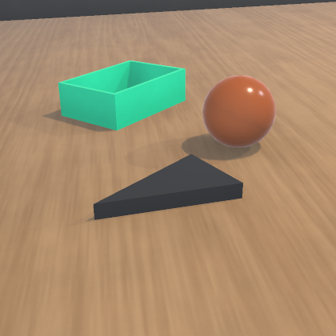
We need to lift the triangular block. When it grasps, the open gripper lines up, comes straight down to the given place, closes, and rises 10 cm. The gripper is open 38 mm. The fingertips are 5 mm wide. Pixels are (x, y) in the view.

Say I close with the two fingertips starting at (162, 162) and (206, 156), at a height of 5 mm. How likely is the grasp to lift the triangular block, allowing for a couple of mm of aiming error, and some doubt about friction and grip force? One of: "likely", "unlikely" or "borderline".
unlikely
